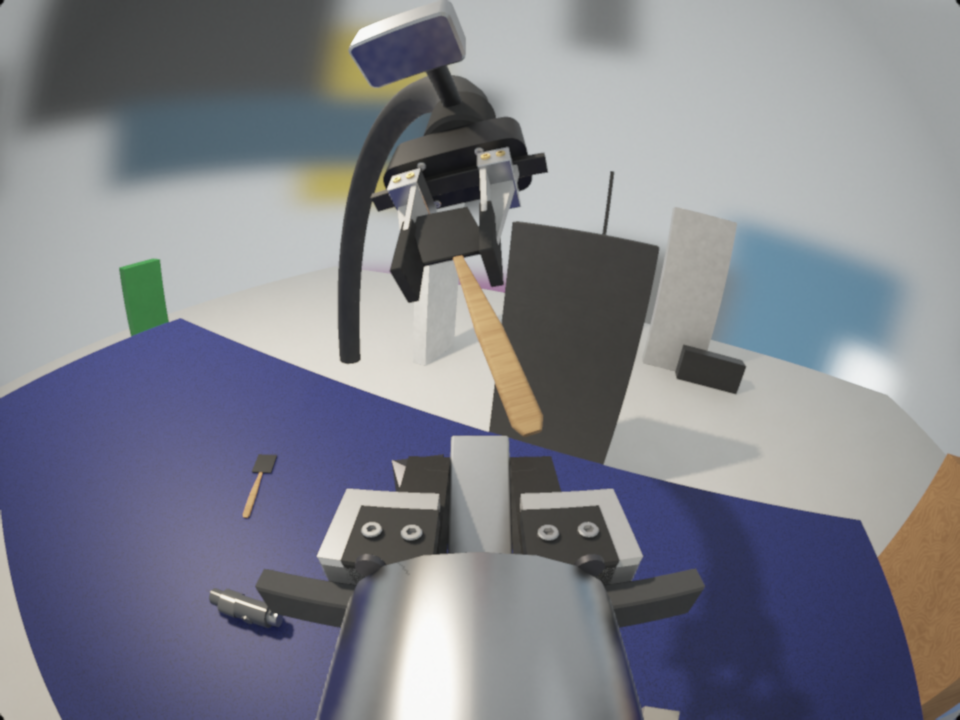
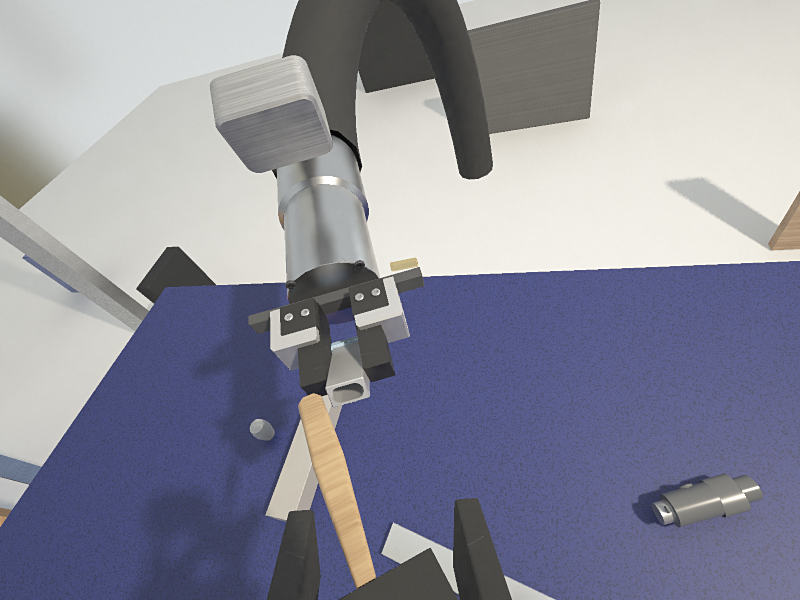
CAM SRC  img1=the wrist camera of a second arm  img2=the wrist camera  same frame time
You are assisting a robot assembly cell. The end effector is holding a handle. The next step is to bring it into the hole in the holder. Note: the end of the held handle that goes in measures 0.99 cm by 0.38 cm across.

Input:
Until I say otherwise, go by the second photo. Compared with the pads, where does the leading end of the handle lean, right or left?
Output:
left
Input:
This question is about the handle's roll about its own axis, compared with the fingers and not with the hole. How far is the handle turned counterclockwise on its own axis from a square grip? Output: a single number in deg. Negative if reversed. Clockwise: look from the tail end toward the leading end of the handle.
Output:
13
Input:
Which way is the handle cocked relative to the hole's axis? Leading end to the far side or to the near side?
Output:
far side
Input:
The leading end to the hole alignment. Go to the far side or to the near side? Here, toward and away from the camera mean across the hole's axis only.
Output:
near side
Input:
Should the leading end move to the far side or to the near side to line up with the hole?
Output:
near side
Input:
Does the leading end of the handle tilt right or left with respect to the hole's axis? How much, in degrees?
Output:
left, 15°
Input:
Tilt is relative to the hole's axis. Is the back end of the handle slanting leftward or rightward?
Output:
It slants rightward.
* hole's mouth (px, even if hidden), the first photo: (479, 442)
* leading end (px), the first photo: (532, 433)
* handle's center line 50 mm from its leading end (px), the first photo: (481, 312)
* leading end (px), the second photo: (309, 397)
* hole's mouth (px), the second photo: (347, 392)
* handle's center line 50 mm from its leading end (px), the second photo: (333, 478)
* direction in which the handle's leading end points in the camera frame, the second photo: [-0.35, -0.24, 0.90]
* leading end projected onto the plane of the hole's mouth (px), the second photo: (309, 396)
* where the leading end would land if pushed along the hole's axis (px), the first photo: (532, 437)
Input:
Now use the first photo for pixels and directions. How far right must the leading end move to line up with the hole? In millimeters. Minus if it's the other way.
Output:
-15.4
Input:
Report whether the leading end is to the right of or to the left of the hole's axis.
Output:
right
